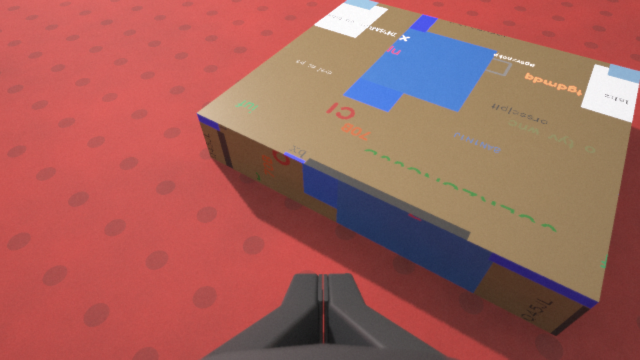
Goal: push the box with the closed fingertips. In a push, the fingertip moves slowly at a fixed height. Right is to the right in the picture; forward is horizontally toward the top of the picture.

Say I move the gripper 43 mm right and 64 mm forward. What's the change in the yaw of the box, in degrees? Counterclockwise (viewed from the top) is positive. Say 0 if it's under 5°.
11
